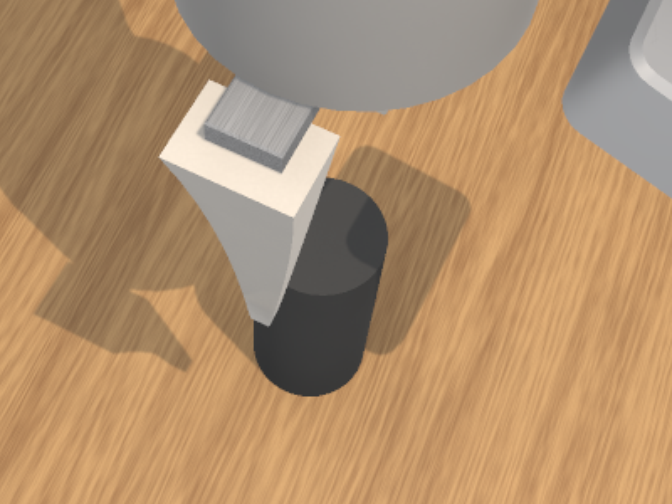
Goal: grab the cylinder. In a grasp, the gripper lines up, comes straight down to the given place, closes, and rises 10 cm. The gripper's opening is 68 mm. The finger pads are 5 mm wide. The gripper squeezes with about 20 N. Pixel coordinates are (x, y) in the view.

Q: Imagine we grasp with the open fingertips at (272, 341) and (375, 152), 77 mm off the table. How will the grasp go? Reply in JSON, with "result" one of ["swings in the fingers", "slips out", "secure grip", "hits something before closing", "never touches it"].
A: {"result": "secure grip"}
